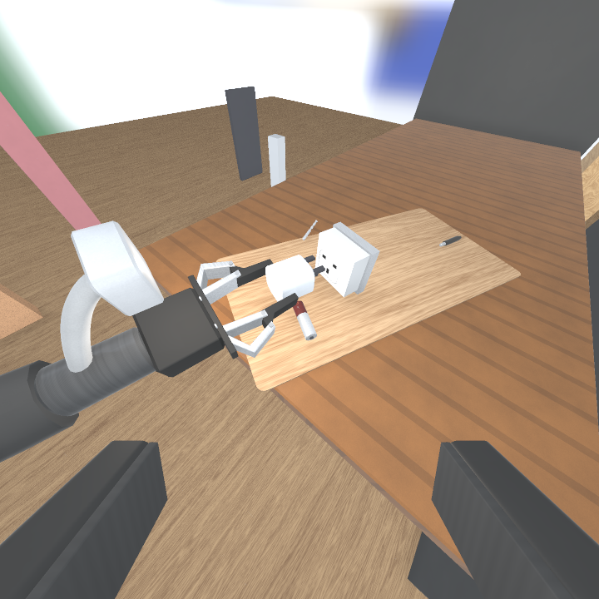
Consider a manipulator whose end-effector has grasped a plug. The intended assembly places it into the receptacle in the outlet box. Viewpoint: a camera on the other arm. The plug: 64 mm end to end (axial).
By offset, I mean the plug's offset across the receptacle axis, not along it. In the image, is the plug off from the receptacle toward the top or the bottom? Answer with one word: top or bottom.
top
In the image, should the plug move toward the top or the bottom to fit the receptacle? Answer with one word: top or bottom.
bottom
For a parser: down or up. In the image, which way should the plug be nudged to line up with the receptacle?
down
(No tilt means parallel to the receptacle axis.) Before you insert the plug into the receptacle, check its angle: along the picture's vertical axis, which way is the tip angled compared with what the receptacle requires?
Down
